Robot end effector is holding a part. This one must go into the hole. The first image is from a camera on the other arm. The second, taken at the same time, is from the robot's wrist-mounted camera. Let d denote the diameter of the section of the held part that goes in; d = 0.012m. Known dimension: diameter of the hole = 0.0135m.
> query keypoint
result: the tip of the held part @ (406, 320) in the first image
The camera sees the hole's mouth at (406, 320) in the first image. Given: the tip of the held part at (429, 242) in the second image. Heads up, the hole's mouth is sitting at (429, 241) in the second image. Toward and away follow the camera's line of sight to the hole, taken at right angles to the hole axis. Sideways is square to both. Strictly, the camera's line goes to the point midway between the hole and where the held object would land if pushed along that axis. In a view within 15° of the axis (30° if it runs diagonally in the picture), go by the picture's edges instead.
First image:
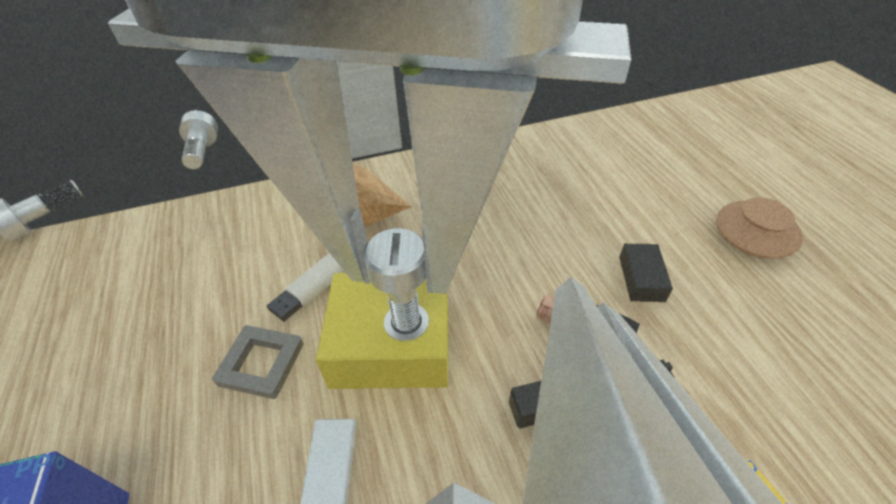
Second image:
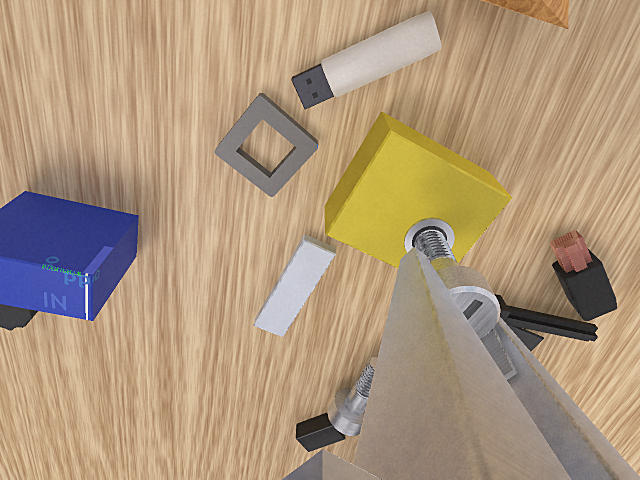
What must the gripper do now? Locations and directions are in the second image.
It's lined up and straight, so guide it straight in.
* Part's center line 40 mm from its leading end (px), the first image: (396, 257)
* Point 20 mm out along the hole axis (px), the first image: (401, 292)
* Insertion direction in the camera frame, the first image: [0.02, 0.67, 0.74]
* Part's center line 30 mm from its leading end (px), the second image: (449, 289)
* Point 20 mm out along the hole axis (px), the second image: (441, 270)
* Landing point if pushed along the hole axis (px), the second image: (429, 241)
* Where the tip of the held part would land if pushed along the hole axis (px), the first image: (406, 320)
